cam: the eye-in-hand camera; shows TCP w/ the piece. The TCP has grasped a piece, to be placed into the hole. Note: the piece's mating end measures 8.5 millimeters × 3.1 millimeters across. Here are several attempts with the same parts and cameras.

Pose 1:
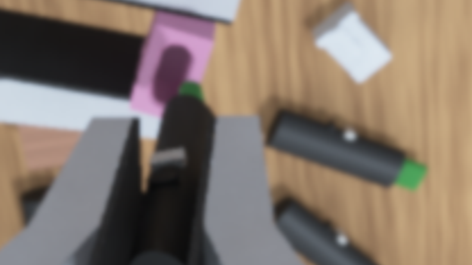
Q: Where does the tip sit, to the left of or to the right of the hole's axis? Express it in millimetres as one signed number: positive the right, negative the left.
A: 4
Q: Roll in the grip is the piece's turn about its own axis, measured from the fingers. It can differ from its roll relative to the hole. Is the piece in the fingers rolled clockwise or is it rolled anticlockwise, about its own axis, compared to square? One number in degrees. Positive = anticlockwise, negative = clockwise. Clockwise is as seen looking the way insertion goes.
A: 11
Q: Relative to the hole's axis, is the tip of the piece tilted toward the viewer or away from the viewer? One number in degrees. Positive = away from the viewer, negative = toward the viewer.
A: -1
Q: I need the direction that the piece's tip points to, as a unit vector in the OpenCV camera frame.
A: [0.03, -0.44, 0.90]

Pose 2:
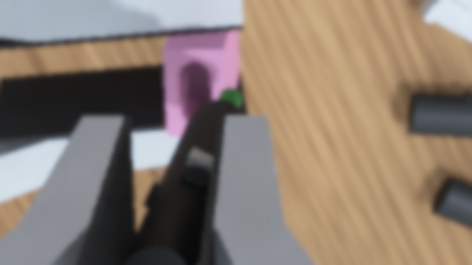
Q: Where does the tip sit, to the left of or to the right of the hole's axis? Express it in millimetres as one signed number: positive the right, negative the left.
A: 4
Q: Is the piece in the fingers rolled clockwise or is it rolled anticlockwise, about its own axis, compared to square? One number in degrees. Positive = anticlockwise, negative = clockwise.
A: -24
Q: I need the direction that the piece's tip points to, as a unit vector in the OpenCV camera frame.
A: [0.14, -0.41, 0.90]

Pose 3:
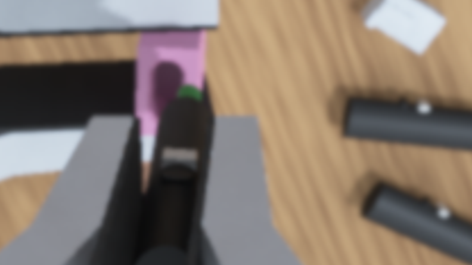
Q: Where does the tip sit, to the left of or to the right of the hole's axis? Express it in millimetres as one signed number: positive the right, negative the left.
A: 3
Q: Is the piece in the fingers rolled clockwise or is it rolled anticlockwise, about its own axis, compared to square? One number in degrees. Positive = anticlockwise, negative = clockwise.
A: -6
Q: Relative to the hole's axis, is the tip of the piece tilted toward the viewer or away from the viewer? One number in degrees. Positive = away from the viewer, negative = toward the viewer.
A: 1
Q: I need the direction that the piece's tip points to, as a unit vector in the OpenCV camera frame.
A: [0.00, -0.41, 0.91]

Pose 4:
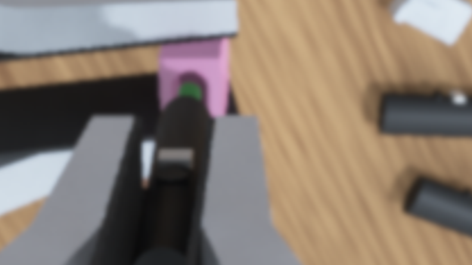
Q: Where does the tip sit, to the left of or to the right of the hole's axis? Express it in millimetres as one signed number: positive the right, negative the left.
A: 0
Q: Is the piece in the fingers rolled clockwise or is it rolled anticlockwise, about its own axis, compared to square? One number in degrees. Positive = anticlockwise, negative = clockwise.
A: 0
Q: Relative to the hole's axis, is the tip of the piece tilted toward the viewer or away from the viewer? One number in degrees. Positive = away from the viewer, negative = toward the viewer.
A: 0
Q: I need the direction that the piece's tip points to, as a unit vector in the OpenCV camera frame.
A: [0.01, -0.42, 0.91]

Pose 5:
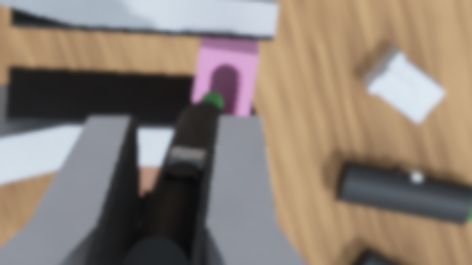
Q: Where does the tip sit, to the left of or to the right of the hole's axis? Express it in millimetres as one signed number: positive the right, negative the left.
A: -1
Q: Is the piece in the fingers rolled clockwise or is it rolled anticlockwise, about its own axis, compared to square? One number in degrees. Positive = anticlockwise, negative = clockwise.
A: -7
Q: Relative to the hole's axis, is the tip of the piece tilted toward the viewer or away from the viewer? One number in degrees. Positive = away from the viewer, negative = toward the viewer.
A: -3
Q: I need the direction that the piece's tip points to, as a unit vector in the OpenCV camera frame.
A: [0.09, -0.37, 0.92]

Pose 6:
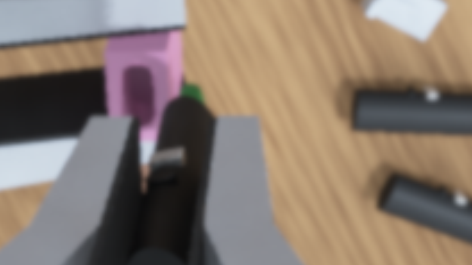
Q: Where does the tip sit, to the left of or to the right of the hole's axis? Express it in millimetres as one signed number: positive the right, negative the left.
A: 8
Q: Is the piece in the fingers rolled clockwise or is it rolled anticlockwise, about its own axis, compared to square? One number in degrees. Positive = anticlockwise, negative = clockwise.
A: 12
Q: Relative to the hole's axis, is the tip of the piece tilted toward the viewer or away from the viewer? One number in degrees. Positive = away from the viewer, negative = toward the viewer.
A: 0
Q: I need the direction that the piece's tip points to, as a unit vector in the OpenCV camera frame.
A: [0.03, -0.42, 0.91]

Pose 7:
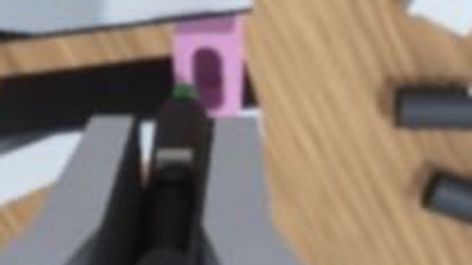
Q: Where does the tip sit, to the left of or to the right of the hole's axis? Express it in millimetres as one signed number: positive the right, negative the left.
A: -2
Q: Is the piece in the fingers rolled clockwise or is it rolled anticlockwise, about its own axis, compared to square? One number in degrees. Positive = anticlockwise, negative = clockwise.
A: 0
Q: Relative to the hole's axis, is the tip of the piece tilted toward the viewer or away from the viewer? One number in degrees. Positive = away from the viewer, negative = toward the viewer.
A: -1
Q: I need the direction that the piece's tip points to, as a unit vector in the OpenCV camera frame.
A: [-0.01, -0.42, 0.91]
